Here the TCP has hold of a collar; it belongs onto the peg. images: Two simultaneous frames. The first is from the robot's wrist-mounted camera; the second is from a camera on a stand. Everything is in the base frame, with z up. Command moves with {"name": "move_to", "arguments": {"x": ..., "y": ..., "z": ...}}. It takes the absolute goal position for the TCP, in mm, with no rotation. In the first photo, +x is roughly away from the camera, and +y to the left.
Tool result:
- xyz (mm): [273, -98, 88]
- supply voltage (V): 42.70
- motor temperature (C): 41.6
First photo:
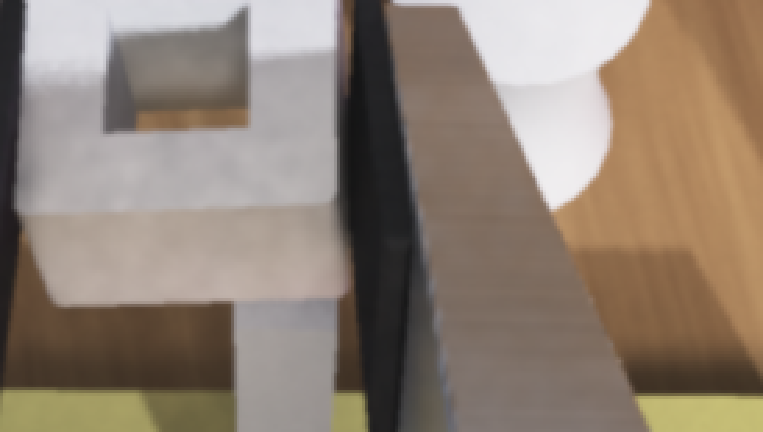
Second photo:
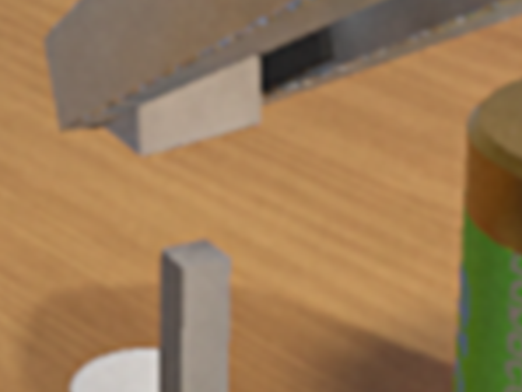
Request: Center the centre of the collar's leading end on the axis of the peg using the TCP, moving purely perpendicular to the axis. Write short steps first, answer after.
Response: Now at [273, -98, 88]
Move by [2, -5, 0]
x: 273 + 2 = 275
y: -98 - 5 = -103
z: 88 + 0 = 88
Answer: {"name": "move_to", "arguments": {"x": 275, "y": -103, "z": 88}}
